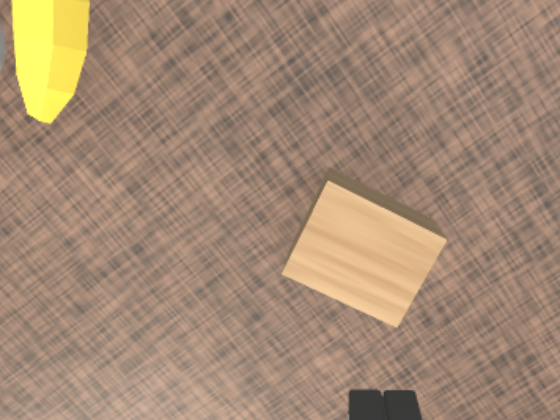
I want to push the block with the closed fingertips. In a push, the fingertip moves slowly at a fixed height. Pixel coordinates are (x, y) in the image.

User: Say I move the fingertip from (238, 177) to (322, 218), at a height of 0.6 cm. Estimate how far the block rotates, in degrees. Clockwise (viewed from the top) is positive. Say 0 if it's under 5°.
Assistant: 0
